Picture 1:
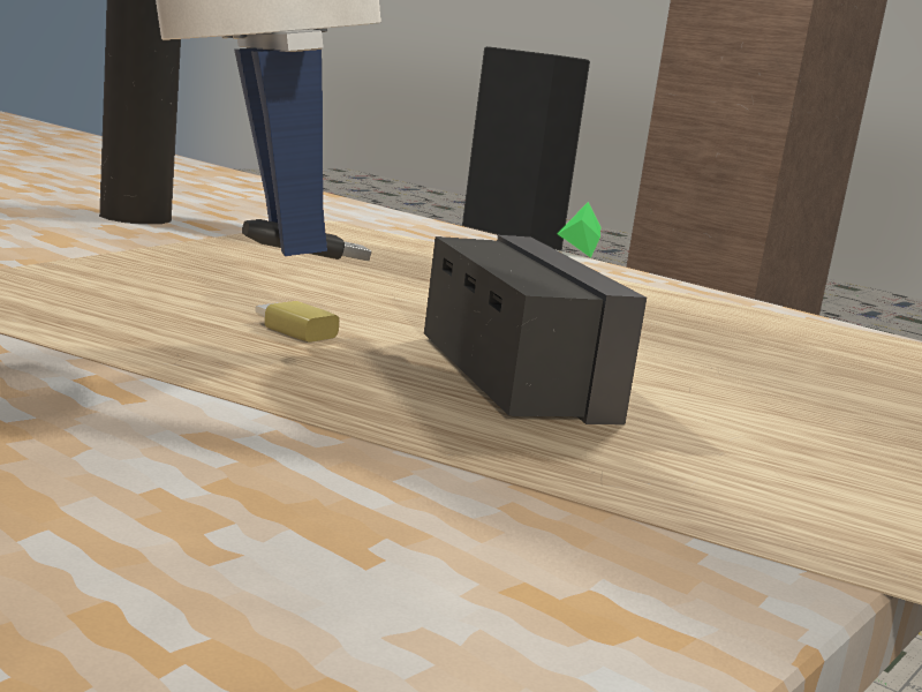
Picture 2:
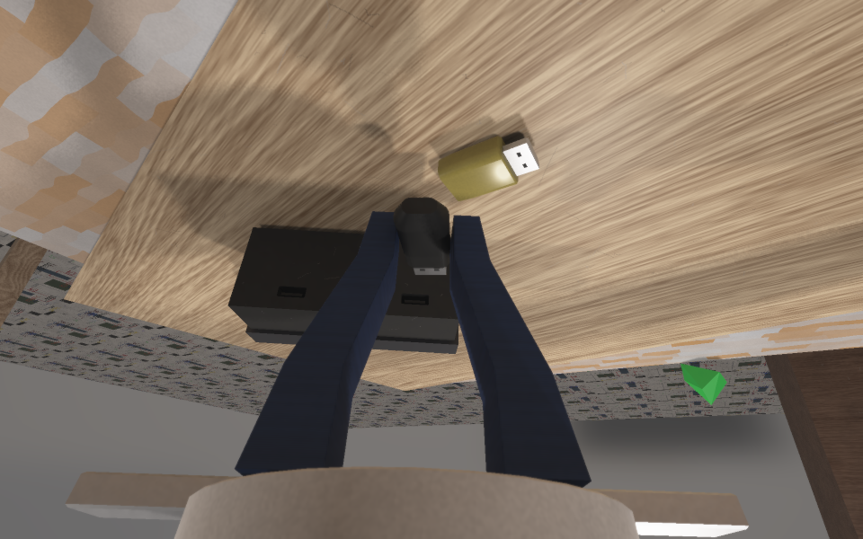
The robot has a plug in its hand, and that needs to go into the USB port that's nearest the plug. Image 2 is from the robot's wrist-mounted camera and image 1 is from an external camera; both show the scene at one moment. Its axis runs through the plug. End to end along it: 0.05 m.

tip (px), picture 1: (365, 253)
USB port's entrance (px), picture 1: (447, 266)
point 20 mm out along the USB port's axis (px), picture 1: (400, 264)
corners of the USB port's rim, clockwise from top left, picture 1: (443, 257), (453, 263), (451, 276), (442, 269)
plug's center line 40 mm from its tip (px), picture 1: (269, 233)
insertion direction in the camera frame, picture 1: [0.94, 0.03, 0.34]
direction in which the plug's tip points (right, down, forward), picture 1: [0.88, 0.15, 0.45]
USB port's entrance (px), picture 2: (415, 299)
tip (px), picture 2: (430, 269)
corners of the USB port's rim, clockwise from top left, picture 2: (401, 293), (429, 294), (428, 305), (400, 303)
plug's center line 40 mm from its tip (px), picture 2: (422, 222)
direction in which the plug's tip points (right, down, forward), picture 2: [0.06, 0.35, 0.94]
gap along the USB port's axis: 0.033 m
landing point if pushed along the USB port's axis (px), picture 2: (428, 304)
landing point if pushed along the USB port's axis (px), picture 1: (443, 258)
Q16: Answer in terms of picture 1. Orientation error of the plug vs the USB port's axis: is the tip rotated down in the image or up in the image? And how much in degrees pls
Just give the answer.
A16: down, 8 degrees
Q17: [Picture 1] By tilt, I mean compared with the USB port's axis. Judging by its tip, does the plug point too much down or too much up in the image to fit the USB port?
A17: down
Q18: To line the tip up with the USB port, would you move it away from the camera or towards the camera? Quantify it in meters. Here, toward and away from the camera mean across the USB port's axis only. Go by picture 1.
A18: towards, 0.006 m
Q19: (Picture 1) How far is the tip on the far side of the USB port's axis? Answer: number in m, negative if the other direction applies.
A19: 0.006
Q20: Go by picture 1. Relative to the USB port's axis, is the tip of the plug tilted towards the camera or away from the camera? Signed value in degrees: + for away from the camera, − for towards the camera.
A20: 7
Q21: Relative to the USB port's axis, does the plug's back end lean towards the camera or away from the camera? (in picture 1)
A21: towards
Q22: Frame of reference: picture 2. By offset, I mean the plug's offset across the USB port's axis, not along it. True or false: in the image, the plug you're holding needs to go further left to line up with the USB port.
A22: True
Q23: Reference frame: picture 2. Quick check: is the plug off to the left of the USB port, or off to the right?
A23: It's off to the right.
